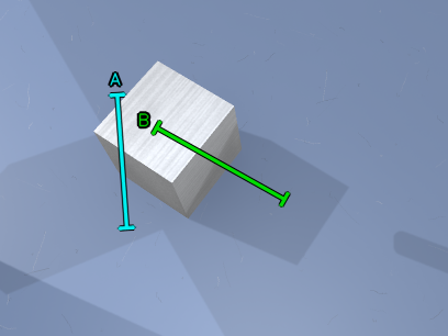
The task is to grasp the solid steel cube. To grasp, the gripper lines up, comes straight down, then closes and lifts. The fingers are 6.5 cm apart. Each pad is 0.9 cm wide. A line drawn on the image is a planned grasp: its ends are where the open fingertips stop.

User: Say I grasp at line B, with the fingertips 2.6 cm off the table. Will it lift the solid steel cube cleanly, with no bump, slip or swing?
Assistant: No.
